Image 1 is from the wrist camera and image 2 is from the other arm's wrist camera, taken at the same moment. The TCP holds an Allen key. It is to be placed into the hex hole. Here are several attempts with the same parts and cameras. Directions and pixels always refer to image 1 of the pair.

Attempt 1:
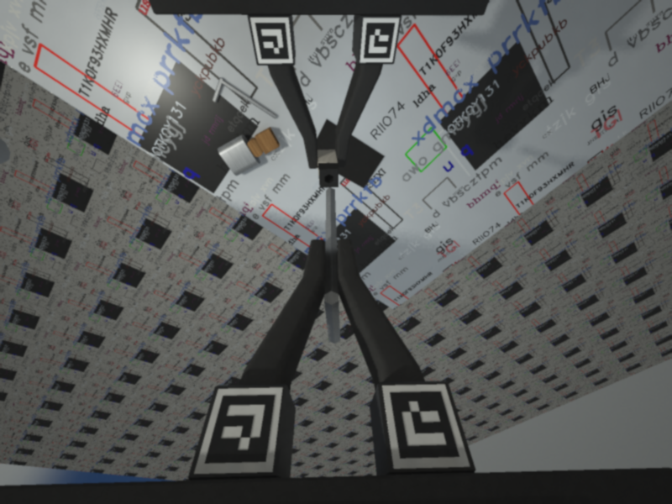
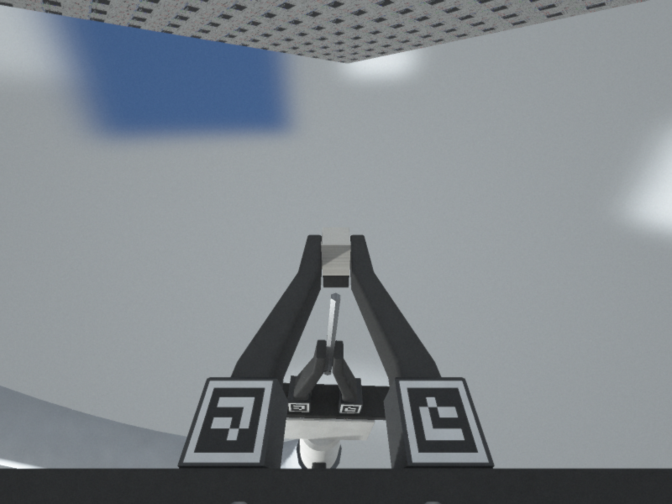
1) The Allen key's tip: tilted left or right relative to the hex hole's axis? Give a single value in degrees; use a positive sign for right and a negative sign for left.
4
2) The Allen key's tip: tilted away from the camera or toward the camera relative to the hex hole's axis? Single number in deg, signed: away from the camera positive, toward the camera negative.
3
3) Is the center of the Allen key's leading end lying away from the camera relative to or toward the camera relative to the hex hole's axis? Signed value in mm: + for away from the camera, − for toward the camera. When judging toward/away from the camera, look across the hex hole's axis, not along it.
0
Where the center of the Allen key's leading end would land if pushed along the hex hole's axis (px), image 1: (328, 178)

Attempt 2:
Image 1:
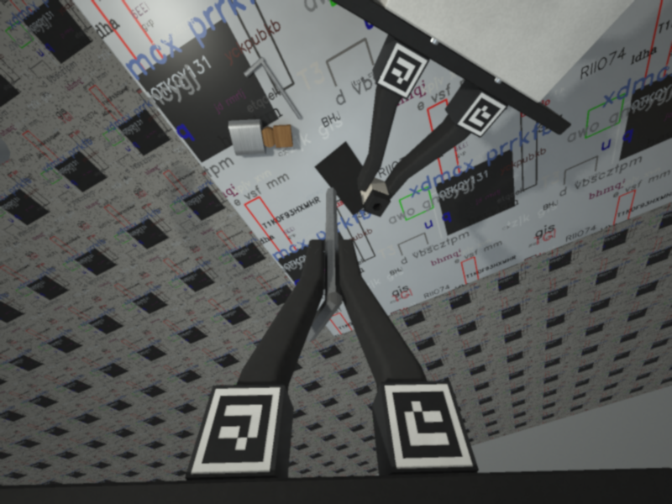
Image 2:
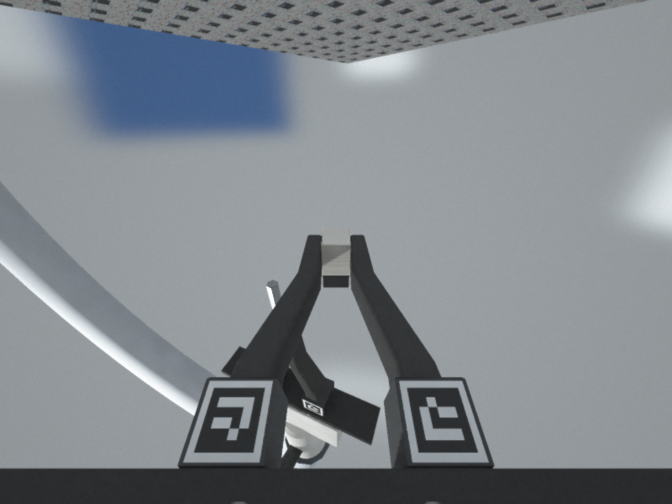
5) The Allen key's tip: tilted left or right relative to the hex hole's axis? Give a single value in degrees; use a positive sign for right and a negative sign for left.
0
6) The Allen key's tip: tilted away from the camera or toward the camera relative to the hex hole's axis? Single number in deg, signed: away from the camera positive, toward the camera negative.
0
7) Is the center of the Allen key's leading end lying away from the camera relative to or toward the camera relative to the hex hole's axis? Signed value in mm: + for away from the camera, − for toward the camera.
-17
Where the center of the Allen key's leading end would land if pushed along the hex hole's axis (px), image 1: (331, 188)

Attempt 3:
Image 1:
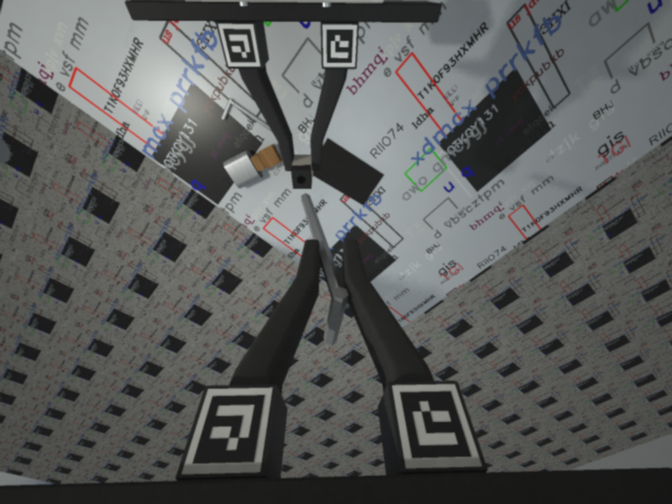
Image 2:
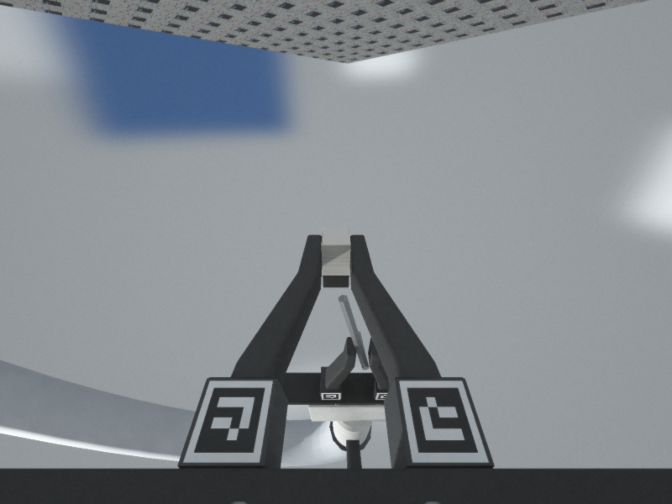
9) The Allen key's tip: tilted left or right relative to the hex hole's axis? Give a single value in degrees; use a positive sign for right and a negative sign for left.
-13
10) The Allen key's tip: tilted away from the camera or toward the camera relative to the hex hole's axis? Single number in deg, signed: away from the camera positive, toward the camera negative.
4
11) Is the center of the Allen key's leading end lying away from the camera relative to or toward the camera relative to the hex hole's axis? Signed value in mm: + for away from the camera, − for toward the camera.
1
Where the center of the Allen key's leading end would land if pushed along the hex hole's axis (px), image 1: (307, 183)

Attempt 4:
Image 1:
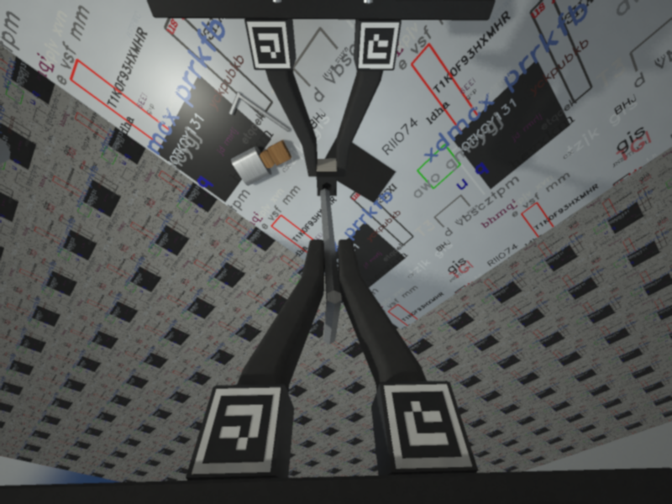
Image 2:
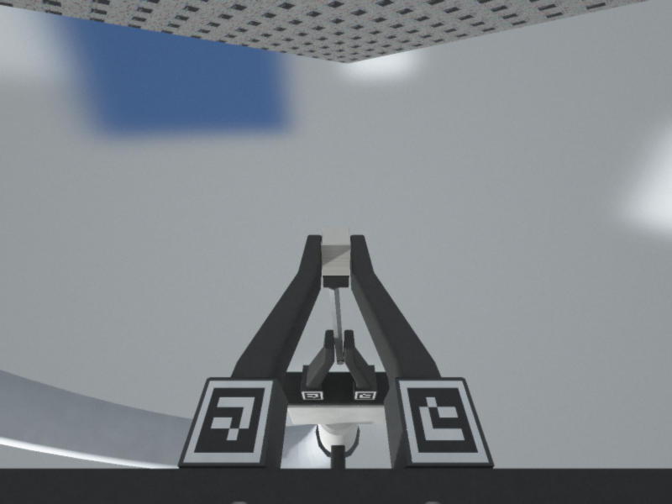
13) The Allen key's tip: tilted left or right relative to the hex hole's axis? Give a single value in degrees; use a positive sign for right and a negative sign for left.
-3
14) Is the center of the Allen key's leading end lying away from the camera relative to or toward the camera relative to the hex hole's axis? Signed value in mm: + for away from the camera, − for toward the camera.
0
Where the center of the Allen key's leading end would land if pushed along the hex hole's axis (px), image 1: (324, 187)

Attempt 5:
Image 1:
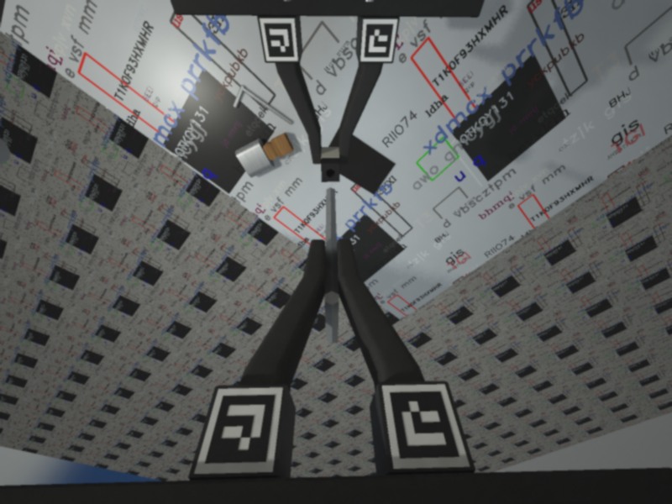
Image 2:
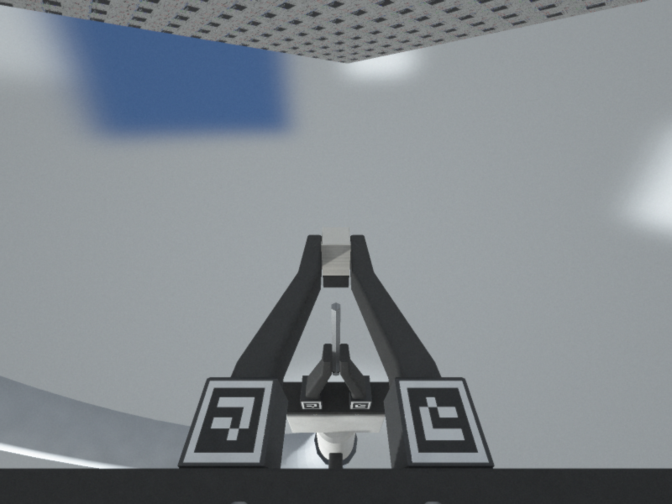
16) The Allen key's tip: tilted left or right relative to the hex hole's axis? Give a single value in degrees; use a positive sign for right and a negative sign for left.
0
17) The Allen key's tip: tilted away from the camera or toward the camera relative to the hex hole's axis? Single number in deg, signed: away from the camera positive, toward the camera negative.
0
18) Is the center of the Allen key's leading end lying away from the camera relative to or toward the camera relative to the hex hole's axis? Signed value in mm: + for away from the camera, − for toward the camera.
0
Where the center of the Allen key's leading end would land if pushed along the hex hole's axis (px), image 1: (330, 173)

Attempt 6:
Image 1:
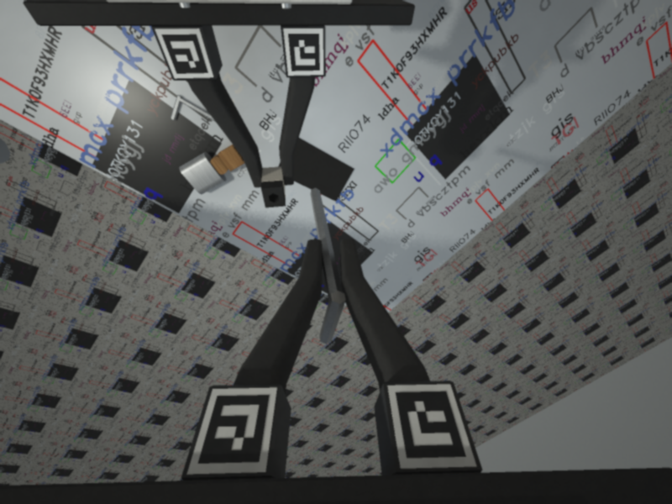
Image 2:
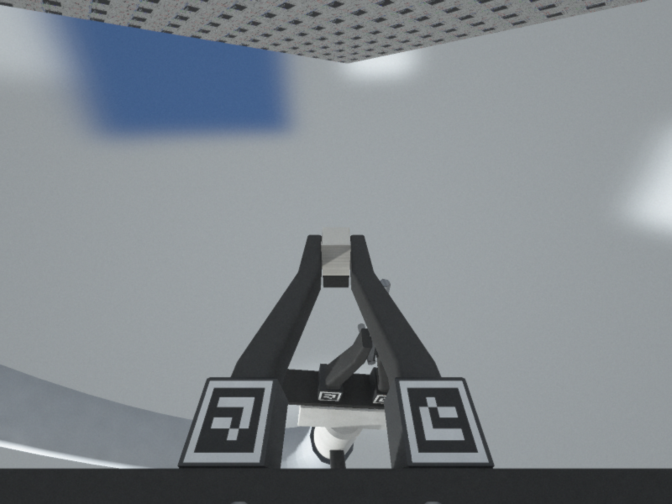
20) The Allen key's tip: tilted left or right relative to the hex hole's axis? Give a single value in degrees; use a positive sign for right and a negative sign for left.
0
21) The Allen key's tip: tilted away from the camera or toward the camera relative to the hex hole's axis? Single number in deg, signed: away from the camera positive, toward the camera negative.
0
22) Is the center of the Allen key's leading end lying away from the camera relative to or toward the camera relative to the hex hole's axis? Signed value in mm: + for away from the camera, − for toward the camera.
-3
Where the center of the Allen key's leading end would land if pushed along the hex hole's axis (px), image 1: (314, 191)
